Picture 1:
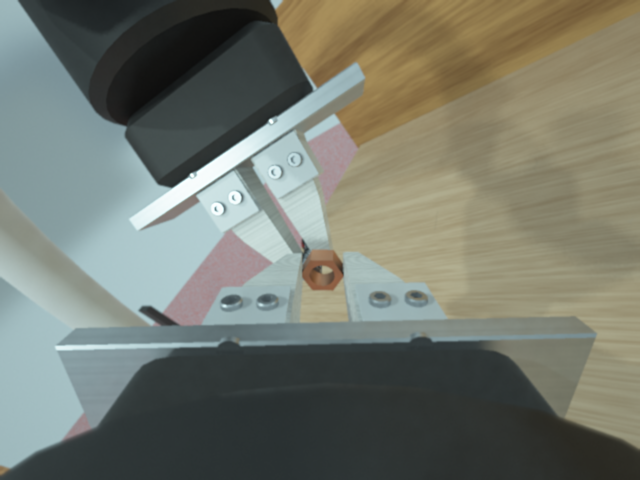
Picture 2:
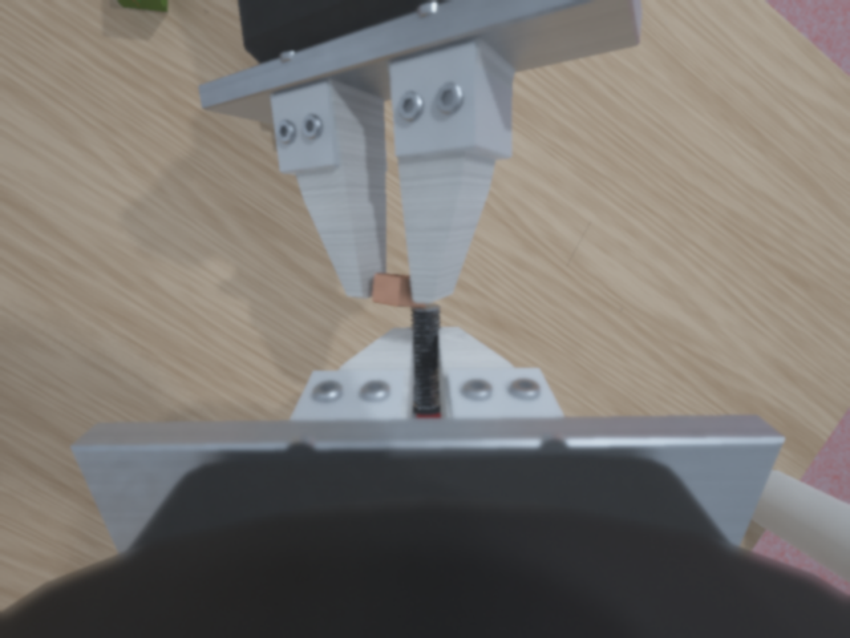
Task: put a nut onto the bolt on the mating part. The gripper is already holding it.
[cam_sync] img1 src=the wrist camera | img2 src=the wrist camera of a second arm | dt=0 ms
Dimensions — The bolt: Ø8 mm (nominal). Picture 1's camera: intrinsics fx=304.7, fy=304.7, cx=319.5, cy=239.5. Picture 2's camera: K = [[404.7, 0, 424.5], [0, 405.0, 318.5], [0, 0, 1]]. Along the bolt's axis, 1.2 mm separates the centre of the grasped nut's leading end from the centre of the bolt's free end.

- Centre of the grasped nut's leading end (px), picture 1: (323, 264)
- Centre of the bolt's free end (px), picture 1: (311, 274)
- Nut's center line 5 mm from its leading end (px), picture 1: (322, 272)
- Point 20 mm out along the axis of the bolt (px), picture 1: (308, 307)
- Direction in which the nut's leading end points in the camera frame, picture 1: [0.08, -0.52, 0.85]
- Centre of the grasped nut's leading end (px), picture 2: (399, 303)
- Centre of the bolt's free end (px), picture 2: (425, 306)
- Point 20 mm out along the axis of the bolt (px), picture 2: (424, 224)
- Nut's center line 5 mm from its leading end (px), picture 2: (401, 283)
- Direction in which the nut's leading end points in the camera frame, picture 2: [-0.11, 0.98, 0.15]
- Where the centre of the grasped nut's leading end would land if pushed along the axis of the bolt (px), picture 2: (399, 307)
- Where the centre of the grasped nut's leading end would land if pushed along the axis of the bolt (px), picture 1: (323, 262)
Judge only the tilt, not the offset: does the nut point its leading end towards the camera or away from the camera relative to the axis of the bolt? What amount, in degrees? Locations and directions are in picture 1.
Towards, 7 degrees
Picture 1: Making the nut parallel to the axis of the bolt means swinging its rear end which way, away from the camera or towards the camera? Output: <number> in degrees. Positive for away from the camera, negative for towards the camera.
-7
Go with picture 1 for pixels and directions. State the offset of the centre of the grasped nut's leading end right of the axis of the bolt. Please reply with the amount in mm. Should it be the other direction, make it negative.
+4.3
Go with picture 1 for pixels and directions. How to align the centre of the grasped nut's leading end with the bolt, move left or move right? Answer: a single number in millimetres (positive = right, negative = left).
-4.3
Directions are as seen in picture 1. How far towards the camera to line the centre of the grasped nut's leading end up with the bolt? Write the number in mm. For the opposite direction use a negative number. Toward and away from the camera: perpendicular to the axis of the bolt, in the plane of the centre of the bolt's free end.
-5.2
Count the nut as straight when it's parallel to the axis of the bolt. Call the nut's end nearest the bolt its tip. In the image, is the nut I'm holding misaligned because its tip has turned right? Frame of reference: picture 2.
No
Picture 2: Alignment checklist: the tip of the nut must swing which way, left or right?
right
